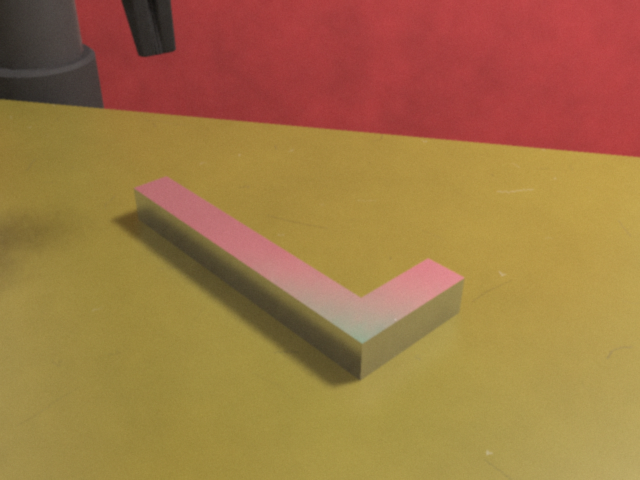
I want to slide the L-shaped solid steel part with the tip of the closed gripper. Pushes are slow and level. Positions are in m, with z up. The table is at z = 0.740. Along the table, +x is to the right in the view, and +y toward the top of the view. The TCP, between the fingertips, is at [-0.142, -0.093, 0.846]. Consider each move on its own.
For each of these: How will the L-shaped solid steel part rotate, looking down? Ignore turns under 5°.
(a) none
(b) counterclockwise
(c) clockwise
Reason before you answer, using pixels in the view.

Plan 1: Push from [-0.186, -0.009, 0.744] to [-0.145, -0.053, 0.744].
Center of mass: [279, 270]
Path: [131, 179] to [188, 217]
Looking along the push, its line passes 0.001 m left of the center of mass.
That leaves almost no lever to turn it.
Answer: a

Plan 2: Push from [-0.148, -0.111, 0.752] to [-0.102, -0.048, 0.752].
Center of mass: [279, 270]
Path: [161, 268] to [269, 201]
Looking along the push, its line passes 0.042 m left of the center of mass.
Pushing on the left turns it clockwise.
Answer: c

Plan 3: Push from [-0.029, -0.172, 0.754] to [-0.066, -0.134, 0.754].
Center of mass: [279, 270]
Path: [438, 356] to [338, 296]
Looking along the push, its line passes 0.001 m right of the center of mass.
That leaves almost no lever to turn it.
Answer: a
